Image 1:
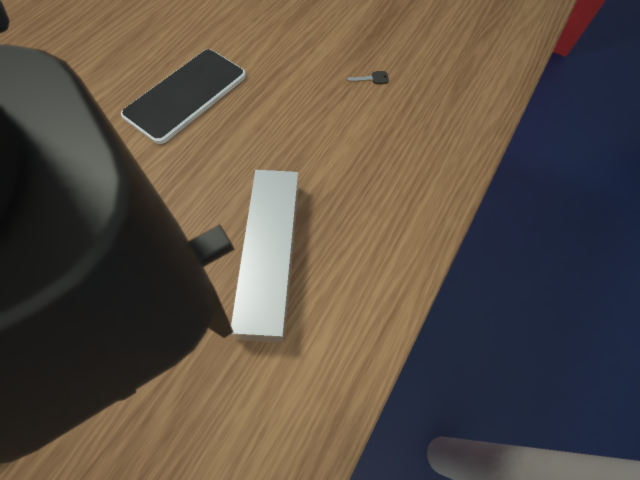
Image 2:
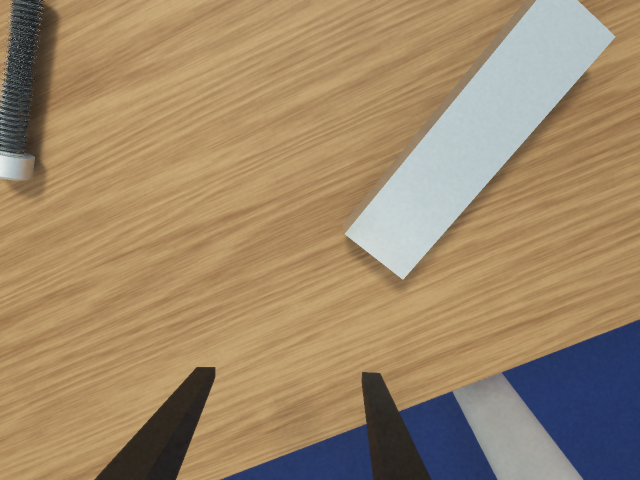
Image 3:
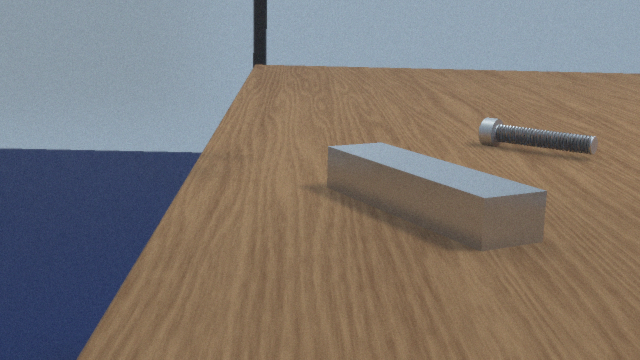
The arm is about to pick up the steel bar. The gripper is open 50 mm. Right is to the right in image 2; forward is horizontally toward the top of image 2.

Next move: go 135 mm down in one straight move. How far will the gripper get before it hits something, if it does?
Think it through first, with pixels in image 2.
Path of the gripper's tip: (288, 373) to (305, 264)
Height above the table: 130 mm to -5 mm
After 130 mm, a finger hits the table at (344, 265).
Answer: About 130 mm
